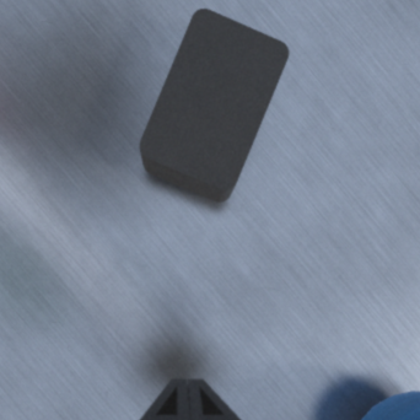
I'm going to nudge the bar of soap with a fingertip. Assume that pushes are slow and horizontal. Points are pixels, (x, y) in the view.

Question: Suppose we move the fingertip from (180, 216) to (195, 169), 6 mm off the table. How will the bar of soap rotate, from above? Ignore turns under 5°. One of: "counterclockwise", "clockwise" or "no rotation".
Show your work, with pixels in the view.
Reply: In the view, it goes mostly up.
The center of mass is at (212, 110). Projected to the push's height, it's at (211, 115).
The push's line passes through the center of mass.
Pushing up, through the center of mass, slides it with almost no turn.
Answer: no rotation
